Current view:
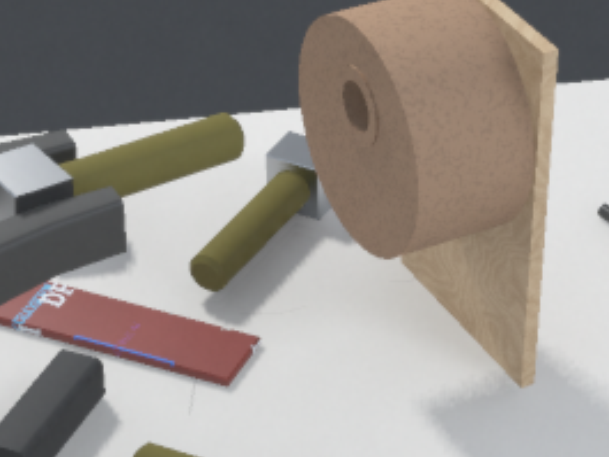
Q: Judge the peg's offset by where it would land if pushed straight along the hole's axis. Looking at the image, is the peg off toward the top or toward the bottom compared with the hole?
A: It's off toward the top of the image.
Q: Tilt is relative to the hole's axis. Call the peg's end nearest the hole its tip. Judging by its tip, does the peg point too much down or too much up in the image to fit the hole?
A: up
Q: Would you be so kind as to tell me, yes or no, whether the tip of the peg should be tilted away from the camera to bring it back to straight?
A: No
